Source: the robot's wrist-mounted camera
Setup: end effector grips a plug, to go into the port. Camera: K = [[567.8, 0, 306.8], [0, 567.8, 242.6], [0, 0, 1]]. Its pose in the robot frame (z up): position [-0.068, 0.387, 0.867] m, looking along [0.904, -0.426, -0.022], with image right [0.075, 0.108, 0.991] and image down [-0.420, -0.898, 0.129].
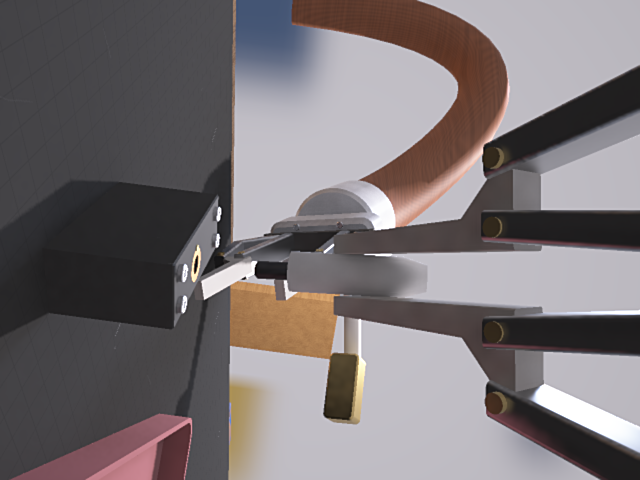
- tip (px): (255, 269)
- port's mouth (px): (196, 264)
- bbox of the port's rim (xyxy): [193, 254, 198, 274]
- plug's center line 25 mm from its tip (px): (337, 273)
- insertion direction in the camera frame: [-0.99, -0.13, 0.02]
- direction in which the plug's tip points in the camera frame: [-0.99, -0.04, 0.16]
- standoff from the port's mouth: 19.2 mm
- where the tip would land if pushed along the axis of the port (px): (193, 261)
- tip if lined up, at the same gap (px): (256, 272)

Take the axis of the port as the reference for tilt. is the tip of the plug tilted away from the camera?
yes

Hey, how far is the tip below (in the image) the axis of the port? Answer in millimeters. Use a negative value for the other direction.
-0.9

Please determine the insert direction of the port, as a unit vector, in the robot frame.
[0.00, 0.00, -1.00]

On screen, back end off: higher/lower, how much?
Higher, 4°

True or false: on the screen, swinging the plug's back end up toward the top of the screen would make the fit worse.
True

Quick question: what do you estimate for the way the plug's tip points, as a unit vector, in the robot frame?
[0.09, -0.13, -0.99]

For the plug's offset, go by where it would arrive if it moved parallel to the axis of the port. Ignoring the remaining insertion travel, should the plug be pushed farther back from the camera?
Yes.

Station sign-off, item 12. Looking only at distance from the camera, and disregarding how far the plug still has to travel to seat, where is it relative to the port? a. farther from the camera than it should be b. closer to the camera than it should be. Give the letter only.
b

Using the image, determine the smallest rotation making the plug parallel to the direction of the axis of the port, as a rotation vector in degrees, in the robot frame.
[8, 5, 0]
